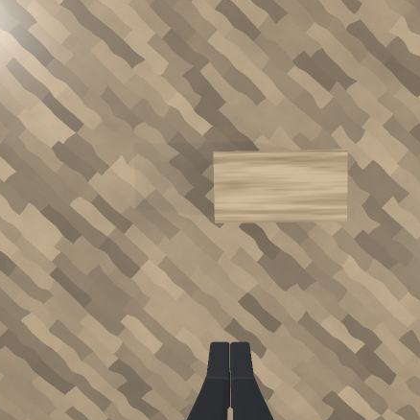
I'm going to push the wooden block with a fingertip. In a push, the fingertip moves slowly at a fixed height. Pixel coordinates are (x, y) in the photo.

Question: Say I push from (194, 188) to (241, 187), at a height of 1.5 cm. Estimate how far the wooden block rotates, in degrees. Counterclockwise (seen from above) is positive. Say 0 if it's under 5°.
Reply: 0

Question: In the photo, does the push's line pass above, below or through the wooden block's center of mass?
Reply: Through it

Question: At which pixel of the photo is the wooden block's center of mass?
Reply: (275, 187)

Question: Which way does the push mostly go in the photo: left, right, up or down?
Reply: right
